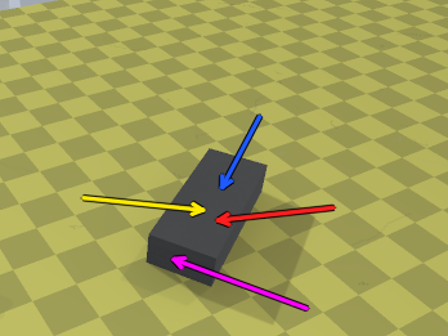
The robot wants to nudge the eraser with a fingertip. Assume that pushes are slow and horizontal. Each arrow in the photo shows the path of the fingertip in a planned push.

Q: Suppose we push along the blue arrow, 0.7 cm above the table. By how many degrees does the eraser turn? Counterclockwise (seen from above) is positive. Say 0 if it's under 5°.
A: 0
